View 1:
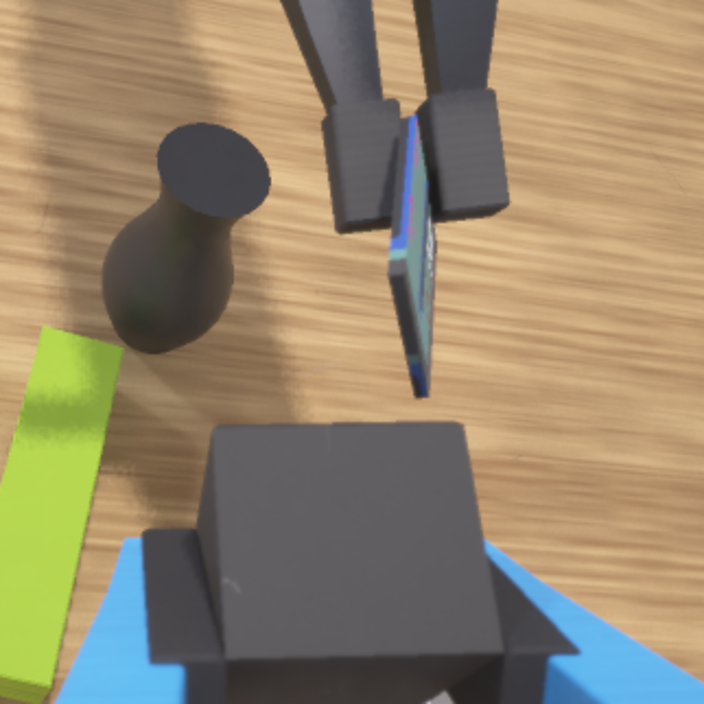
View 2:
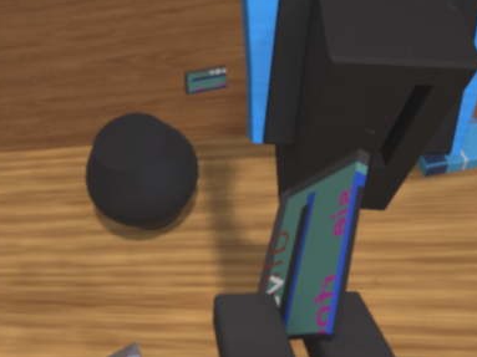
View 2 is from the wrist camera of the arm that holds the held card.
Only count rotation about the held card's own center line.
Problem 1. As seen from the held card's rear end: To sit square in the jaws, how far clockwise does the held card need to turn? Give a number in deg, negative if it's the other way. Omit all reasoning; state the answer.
-18.9
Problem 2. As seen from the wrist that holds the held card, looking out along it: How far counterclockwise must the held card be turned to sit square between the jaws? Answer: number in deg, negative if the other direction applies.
+18.9
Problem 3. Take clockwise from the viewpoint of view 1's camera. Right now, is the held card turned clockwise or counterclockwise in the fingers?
Counterclockwise
